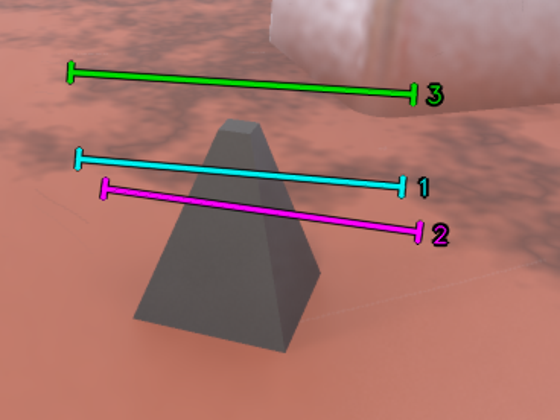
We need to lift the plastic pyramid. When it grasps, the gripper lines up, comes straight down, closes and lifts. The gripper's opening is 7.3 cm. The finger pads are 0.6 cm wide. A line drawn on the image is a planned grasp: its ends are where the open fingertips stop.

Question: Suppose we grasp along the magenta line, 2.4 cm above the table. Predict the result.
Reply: It's held firmly, and lifts cleanly.
